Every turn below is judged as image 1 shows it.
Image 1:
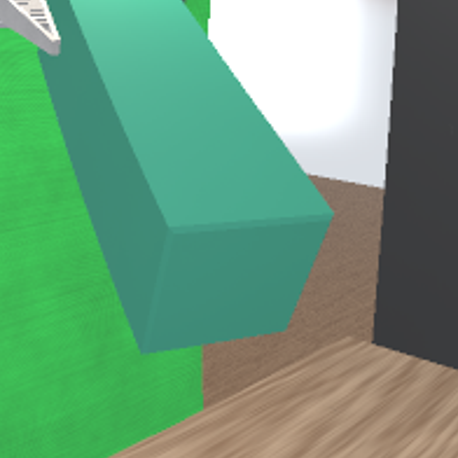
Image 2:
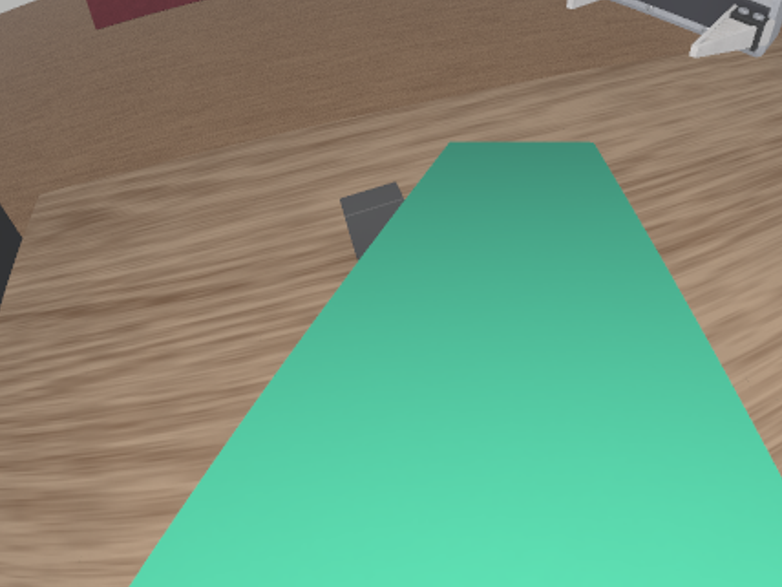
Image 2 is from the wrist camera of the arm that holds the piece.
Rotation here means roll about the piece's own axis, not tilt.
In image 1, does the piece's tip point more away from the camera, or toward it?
toward
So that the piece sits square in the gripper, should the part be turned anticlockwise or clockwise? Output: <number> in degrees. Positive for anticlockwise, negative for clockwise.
0
